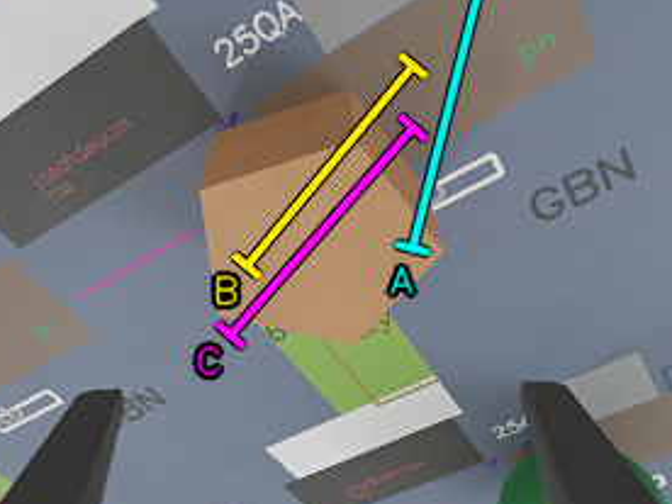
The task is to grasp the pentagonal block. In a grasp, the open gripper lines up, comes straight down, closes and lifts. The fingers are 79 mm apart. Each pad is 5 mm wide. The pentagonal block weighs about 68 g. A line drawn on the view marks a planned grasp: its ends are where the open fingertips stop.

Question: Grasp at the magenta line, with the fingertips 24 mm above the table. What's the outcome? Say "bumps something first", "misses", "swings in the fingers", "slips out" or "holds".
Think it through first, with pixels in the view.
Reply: Open fingertips: [230, 335] and [412, 127]
Way in: clear.
The fingers overlap it by 6 mm from their tips.
Width at the pads: 57 mm
Once gripped, the pads press on it about 20° from head-on.
Weight: about 68 g
Center of mass: [314, 222], 1 mm horizontally from the middle of where it's gripped
The pads can hold that.
Answer: holds
